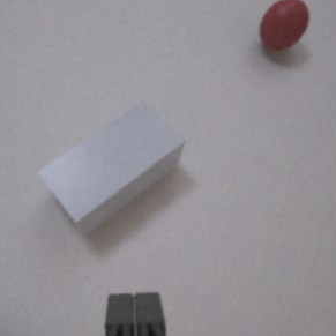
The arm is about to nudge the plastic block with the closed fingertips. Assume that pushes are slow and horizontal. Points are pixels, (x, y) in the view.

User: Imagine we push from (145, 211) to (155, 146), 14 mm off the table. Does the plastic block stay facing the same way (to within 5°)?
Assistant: No.
